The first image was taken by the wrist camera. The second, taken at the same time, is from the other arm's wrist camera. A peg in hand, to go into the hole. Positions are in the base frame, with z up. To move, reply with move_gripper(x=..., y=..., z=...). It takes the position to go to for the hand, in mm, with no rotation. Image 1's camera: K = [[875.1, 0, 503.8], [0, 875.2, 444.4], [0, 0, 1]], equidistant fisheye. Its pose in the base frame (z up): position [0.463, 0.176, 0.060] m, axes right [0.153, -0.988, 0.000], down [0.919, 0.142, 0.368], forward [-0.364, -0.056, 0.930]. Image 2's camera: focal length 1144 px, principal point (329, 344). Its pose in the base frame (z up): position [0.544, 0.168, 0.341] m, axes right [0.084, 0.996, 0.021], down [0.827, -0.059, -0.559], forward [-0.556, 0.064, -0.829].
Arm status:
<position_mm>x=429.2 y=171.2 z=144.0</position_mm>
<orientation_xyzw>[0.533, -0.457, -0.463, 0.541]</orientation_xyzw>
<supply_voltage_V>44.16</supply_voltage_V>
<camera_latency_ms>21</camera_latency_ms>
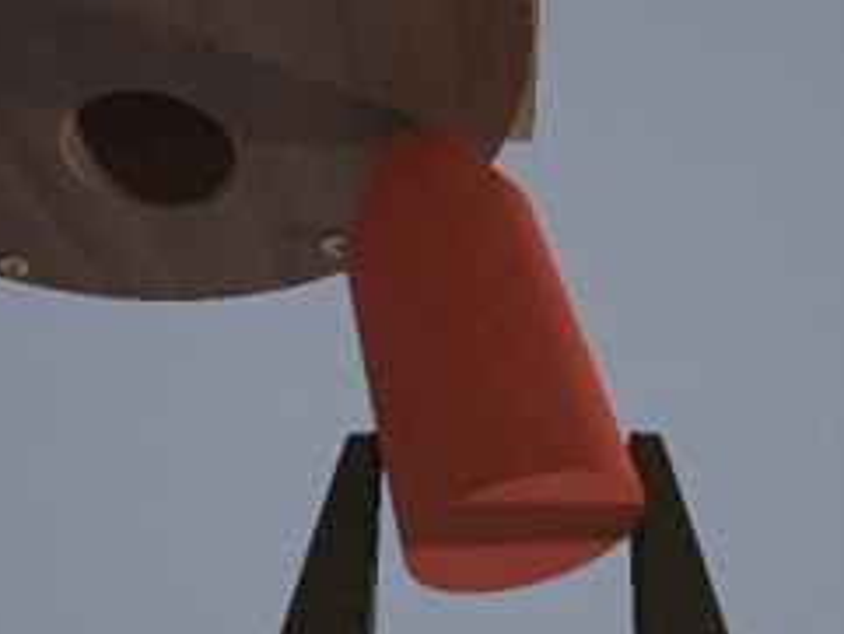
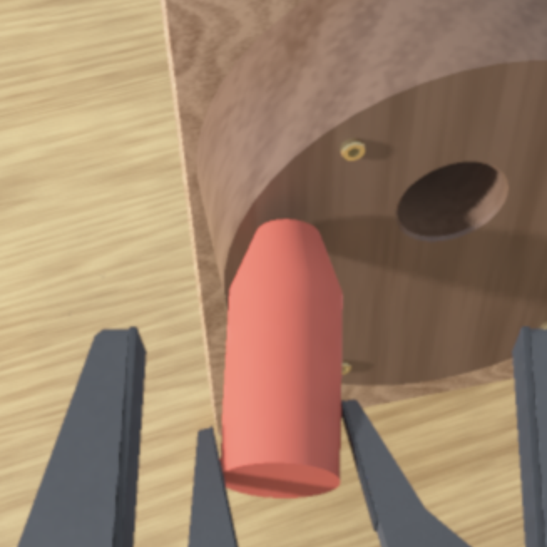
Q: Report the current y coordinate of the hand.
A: 171.2 mm
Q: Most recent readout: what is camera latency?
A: 21 ms
